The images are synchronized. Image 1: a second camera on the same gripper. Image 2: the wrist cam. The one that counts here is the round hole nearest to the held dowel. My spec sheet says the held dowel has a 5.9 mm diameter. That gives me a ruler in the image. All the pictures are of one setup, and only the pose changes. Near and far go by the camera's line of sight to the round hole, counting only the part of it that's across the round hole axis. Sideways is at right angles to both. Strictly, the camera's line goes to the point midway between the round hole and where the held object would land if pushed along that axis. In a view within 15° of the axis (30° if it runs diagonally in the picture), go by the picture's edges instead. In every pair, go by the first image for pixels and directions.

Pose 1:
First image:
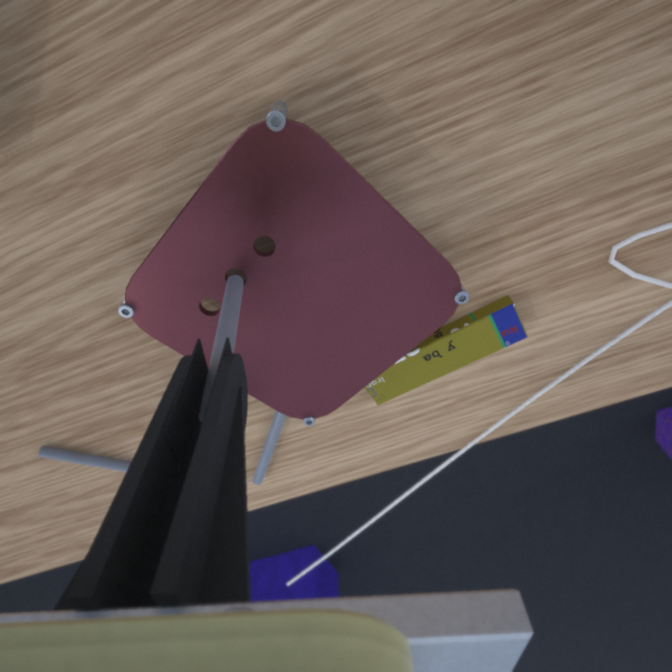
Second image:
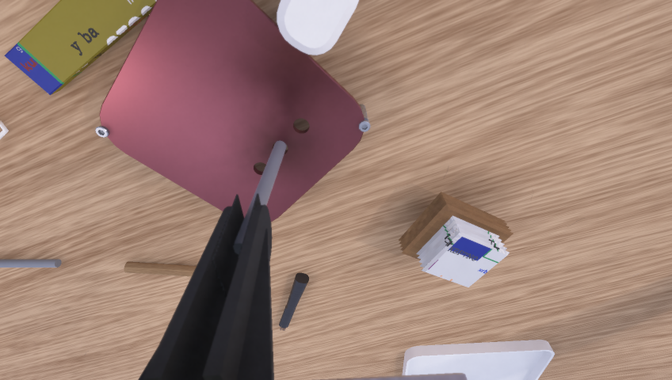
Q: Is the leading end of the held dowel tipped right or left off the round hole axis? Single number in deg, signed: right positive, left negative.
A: -3
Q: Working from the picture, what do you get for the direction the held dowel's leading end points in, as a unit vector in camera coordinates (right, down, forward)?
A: [-0.11, -0.55, 0.83]

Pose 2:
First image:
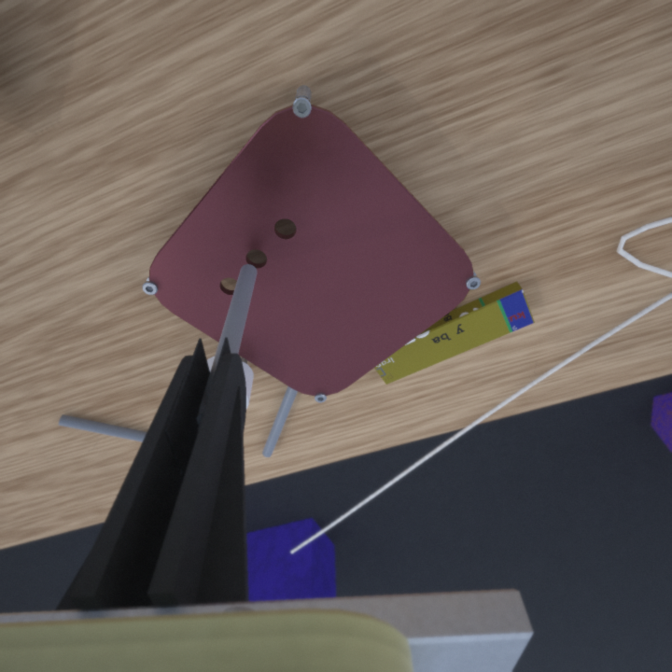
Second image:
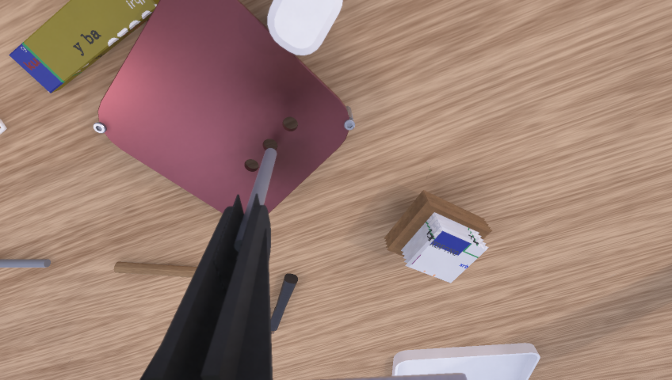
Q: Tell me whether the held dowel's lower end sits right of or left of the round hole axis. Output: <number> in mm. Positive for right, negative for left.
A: -2
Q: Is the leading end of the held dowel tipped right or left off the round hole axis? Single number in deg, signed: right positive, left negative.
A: +1
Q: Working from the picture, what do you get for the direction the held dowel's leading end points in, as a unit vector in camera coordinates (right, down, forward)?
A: [-0.02, -0.62, 0.78]

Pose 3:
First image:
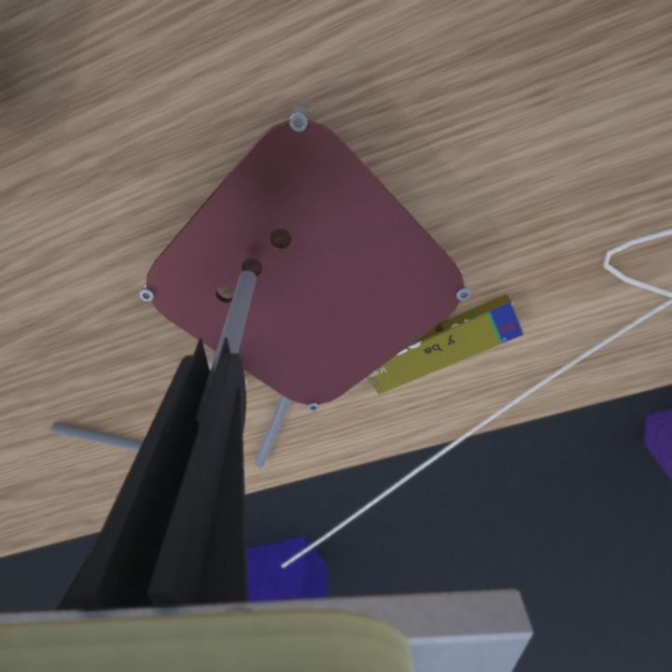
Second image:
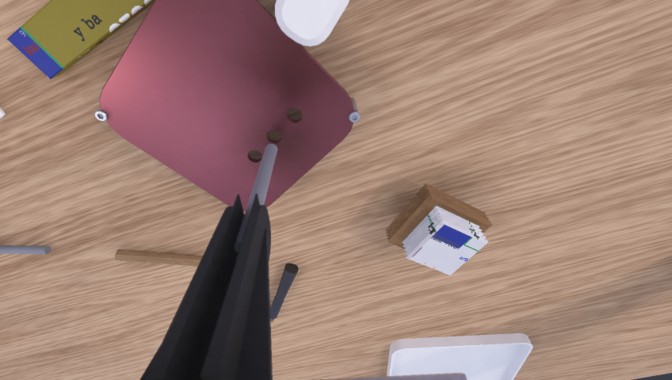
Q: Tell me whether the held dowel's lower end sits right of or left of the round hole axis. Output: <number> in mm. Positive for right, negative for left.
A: -1
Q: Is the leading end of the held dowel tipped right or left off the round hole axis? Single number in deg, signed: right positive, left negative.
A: 0
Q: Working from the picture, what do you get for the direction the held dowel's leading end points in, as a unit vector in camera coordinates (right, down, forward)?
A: [-0.03, -0.58, 0.81]
